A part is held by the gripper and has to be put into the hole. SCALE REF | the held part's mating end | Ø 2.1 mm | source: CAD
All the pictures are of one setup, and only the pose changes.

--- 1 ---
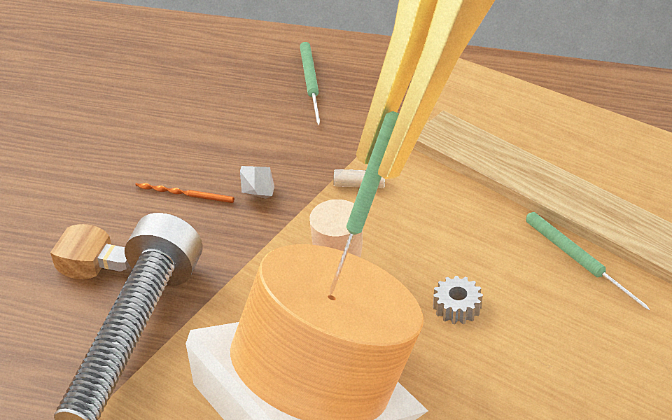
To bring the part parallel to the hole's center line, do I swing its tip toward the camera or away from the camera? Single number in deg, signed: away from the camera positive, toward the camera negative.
2
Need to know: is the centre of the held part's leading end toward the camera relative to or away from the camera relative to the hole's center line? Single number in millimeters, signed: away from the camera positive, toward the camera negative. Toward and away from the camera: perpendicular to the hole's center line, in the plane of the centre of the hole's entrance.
-1
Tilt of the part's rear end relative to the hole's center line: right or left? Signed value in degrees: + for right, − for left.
-2
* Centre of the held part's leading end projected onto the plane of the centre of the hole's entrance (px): (329, 297)

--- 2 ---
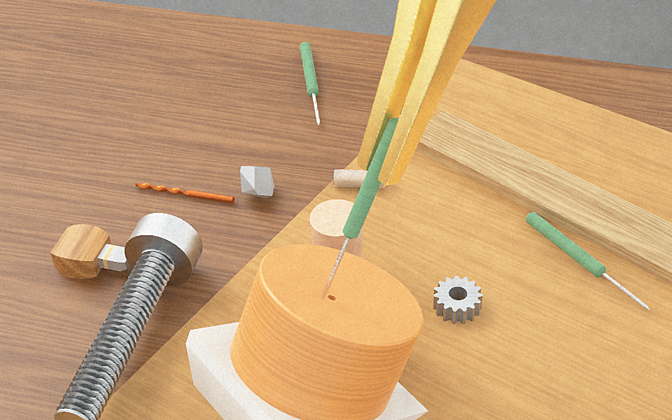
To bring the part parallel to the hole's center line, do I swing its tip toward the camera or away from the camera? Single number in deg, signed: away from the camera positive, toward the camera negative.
2
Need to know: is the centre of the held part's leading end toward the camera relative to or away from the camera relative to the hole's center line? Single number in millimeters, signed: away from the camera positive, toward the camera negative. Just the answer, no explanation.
-5
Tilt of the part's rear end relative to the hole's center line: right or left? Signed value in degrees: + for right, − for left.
1
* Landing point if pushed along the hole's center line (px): (322, 299)

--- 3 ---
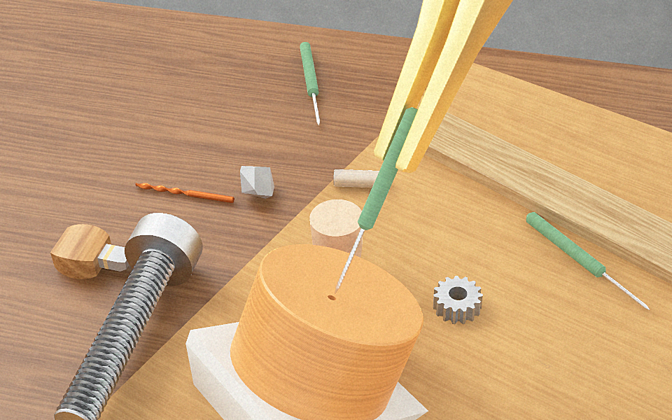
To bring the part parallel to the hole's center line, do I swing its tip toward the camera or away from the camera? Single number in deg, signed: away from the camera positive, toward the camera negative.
13
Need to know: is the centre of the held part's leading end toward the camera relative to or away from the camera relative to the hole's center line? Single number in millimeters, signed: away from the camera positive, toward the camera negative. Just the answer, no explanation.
-2
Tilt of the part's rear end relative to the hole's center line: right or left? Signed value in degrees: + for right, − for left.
2
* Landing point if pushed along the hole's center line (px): (332, 299)

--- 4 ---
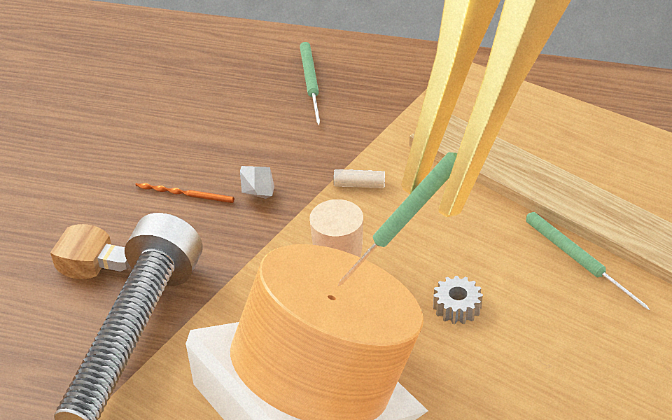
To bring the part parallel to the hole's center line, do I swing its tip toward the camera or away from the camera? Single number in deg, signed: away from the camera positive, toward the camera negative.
-12
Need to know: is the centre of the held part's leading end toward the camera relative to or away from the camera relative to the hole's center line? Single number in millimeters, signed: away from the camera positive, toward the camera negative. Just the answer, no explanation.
0
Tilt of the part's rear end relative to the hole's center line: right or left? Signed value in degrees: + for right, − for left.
16
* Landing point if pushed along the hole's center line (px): (332, 298)

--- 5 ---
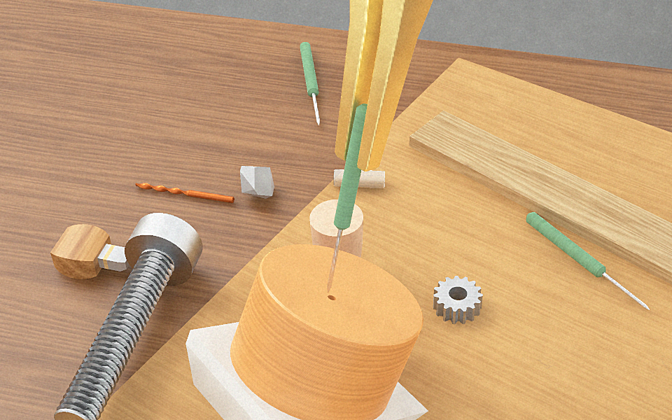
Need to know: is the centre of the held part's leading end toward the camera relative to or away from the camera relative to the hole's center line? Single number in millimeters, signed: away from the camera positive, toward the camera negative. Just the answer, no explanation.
-1
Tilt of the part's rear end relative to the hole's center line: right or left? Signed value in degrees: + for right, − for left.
-9
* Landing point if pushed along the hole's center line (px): (326, 296)

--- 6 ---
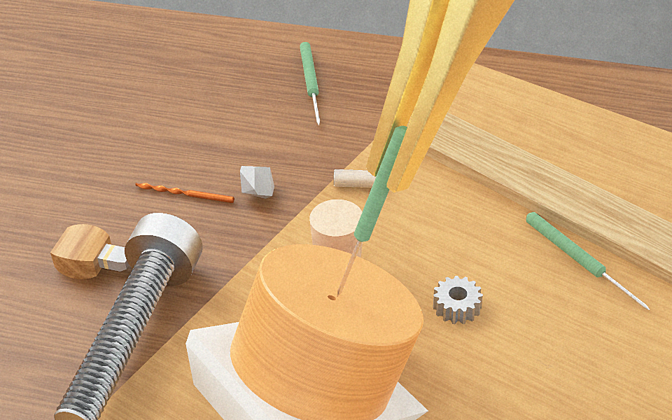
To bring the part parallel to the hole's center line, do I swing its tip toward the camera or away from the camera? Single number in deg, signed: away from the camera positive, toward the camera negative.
-6
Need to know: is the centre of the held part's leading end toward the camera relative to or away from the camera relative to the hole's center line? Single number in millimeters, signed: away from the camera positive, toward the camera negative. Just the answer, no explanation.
2
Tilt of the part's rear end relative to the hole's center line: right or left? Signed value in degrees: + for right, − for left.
0
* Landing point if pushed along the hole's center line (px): (337, 297)

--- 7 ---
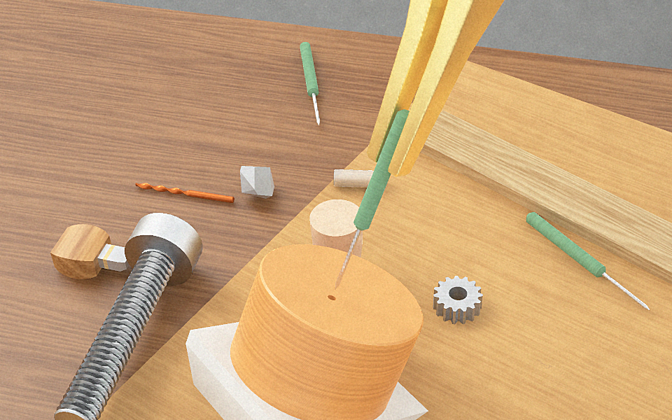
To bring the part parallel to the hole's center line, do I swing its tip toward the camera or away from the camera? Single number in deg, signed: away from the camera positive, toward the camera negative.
0
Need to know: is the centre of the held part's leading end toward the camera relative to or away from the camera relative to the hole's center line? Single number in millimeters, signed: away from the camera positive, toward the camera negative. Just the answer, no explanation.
0
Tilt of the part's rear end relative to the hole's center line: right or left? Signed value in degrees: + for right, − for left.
0
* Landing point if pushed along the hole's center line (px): (331, 297)

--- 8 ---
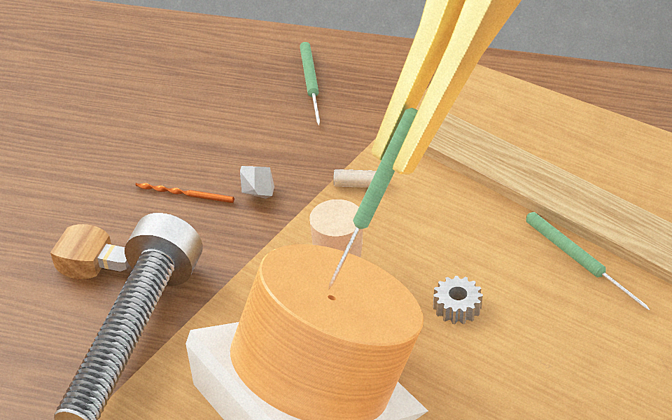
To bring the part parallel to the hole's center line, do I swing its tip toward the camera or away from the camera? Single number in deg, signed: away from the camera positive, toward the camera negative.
7
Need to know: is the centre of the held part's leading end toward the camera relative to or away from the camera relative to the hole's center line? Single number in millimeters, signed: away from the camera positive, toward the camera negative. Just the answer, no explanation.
-4
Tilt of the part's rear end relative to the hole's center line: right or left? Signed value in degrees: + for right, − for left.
4
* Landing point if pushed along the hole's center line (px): (324, 298)
